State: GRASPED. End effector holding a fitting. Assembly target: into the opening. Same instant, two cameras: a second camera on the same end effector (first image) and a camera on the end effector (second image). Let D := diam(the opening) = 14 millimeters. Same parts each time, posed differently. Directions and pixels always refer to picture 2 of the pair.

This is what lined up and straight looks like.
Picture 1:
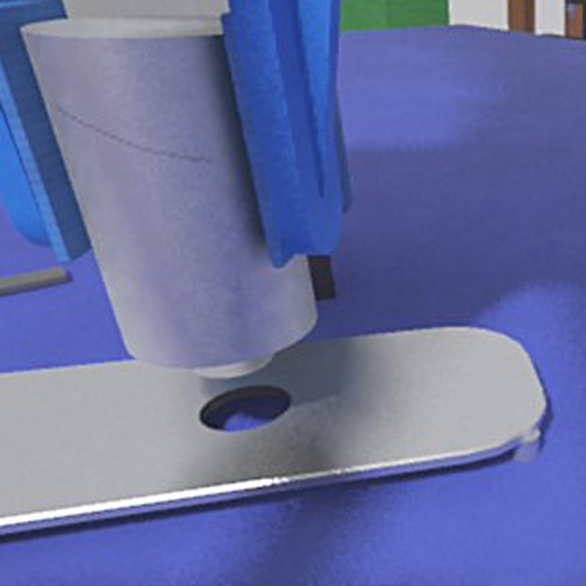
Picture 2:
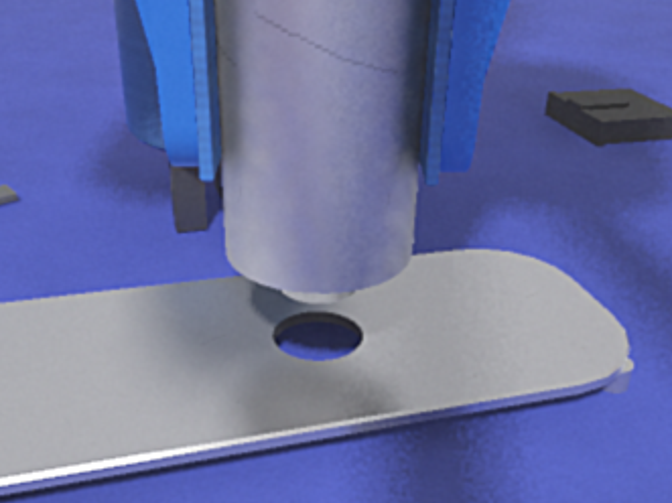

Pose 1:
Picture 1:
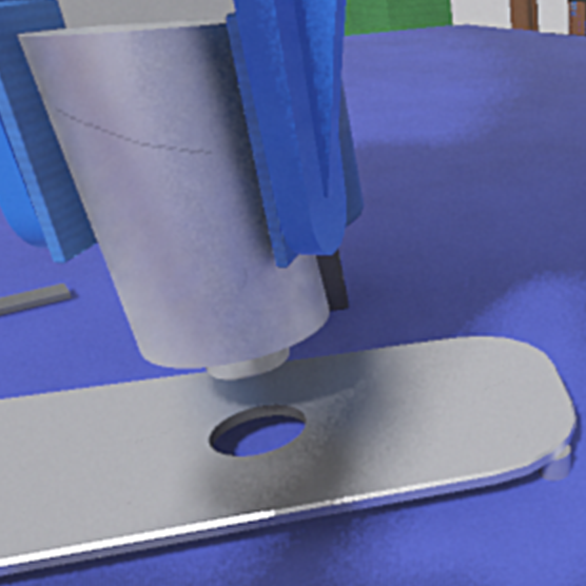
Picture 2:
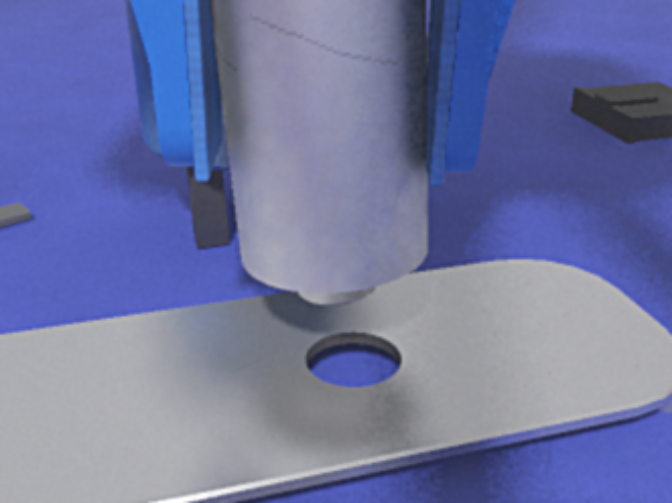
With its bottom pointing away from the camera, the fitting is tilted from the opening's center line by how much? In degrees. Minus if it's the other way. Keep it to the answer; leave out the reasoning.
-1.9

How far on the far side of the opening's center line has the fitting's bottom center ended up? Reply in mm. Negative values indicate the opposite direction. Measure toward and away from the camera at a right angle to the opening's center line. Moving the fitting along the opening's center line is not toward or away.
7.2

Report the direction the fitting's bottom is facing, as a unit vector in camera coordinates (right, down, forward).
[0.05, 0.88, 0.47]

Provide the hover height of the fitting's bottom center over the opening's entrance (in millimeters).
7.9 mm
